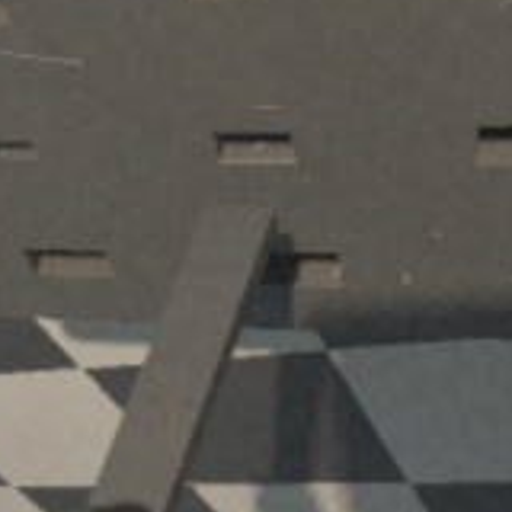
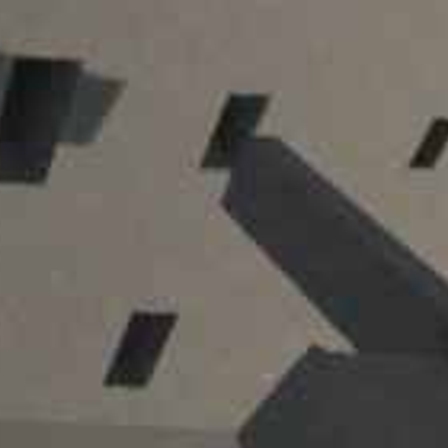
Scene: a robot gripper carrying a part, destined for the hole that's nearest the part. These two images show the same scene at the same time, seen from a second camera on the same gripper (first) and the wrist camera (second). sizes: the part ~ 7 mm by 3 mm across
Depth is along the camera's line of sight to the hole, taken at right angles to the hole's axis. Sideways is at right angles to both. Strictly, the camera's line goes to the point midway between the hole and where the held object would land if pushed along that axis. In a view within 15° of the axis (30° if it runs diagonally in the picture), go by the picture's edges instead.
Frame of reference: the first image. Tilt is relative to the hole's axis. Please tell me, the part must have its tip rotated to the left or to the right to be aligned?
To the left.
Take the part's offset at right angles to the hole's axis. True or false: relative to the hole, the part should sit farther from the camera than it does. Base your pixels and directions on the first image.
False
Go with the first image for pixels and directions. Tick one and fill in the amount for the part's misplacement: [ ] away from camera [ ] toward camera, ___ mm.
Away from camera, 1 mm
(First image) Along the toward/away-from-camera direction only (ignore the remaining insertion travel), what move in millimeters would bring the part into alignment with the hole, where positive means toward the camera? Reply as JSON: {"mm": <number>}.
{"mm": 1}
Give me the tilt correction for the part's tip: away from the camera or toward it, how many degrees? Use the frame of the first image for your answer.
Away from the camera, 3°
